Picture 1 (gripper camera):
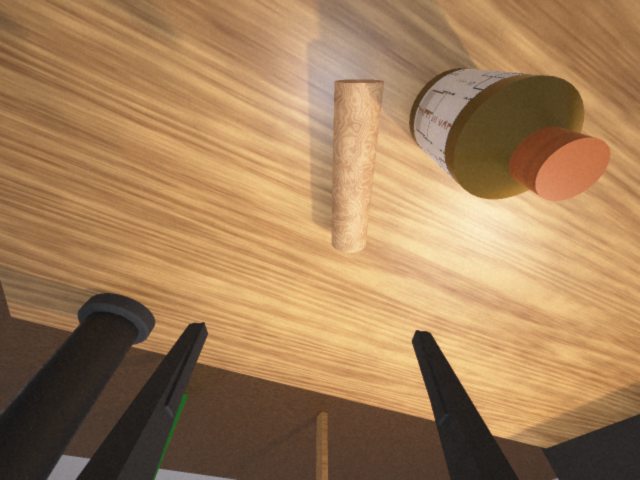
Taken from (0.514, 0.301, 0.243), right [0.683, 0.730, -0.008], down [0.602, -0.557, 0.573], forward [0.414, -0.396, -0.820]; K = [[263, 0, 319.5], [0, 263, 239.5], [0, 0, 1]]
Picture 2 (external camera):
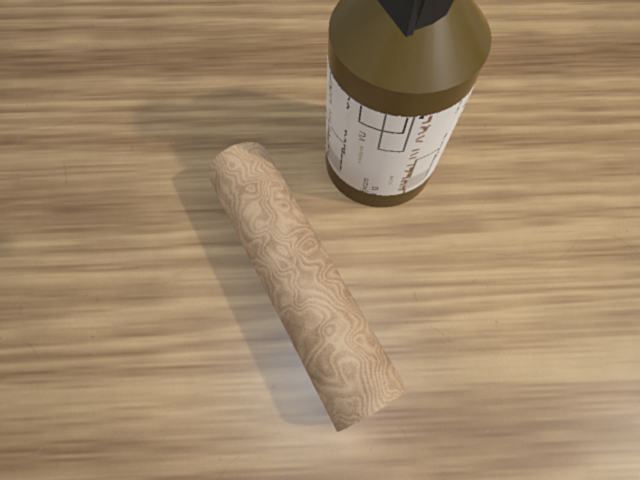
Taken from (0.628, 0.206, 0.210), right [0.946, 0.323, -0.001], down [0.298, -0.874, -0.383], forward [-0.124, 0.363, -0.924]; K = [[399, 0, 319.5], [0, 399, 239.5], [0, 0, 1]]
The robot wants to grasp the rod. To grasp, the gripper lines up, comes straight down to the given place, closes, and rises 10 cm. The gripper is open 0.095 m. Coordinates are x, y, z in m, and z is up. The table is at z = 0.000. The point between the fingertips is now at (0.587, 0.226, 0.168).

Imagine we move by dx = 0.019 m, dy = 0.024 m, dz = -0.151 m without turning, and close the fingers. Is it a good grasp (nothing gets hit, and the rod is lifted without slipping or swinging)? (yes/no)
yes
